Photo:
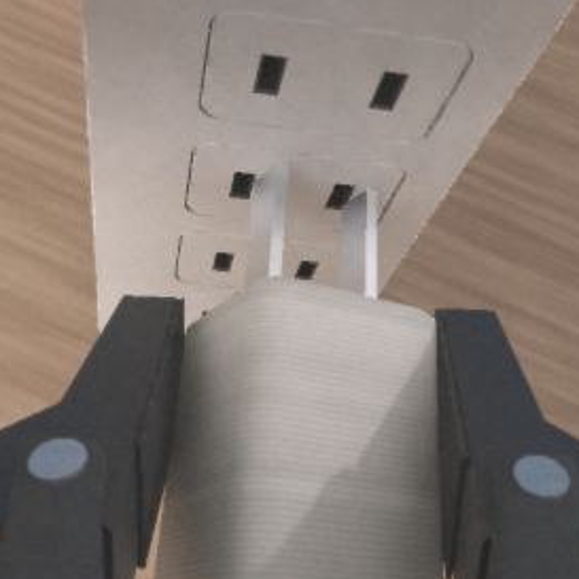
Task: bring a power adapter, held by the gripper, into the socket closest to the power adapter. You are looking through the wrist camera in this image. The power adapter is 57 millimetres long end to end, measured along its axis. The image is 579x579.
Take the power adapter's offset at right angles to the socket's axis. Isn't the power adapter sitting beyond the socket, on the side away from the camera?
No
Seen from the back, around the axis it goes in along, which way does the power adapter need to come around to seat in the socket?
Counterclockwise
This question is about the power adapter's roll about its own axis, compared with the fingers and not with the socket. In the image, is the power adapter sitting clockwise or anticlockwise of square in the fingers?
clockwise
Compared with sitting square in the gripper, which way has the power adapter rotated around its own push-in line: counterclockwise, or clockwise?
It has rotated clockwise, by 28 degrees.
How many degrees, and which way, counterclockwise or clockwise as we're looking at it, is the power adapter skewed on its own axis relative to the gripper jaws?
28 degrees clockwise
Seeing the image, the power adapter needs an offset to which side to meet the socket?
The left
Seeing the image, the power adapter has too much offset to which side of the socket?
The right
